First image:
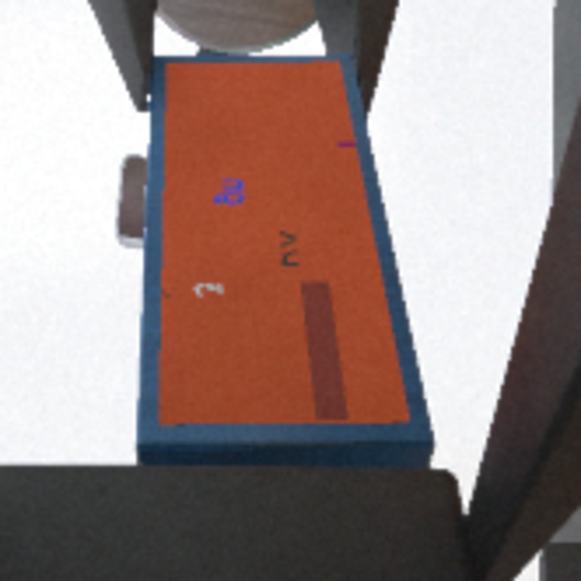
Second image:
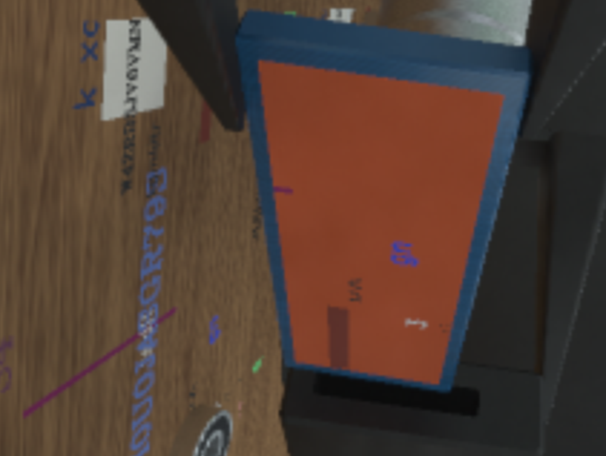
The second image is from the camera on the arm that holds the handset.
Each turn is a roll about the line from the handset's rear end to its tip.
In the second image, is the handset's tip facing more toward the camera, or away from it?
away
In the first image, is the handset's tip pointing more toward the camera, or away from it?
toward
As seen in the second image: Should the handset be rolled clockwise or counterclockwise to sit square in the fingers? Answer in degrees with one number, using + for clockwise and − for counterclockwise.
-8.3
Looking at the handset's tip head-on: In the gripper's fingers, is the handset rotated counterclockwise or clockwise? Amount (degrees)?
8.3° counterclockwise
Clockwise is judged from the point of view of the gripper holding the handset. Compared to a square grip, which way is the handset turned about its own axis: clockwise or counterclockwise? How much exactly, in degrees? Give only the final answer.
8.3° clockwise
